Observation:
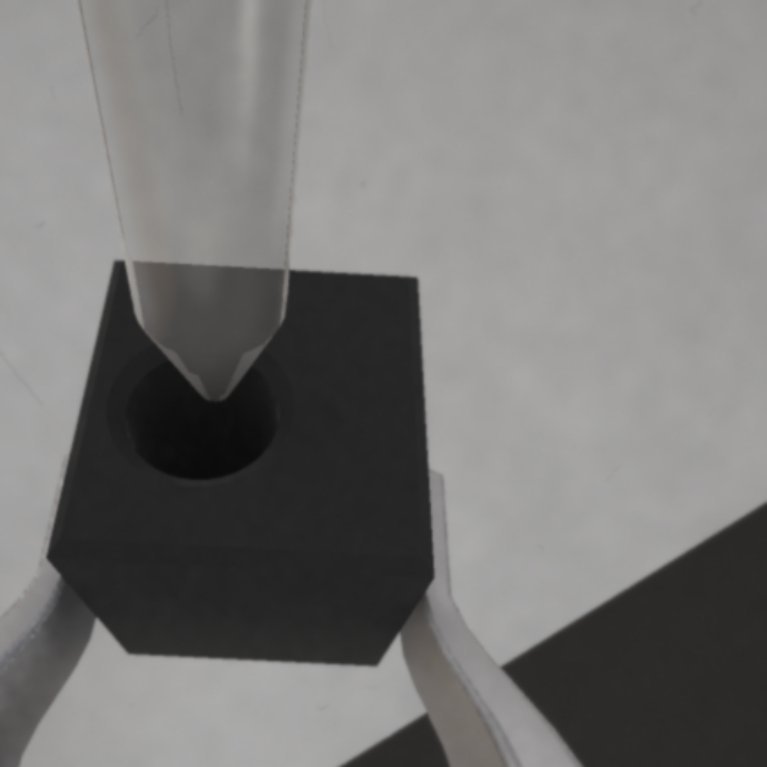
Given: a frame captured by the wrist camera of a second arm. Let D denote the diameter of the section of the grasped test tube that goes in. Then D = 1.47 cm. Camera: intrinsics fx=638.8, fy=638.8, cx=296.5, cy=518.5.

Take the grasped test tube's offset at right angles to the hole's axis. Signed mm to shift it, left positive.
1.9 mm
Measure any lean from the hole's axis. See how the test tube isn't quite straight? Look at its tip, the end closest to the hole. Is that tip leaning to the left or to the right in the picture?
Left
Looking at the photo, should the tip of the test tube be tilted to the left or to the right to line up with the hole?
To the right.
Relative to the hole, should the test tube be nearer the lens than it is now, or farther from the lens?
Nearer
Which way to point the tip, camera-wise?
Away from the camera.
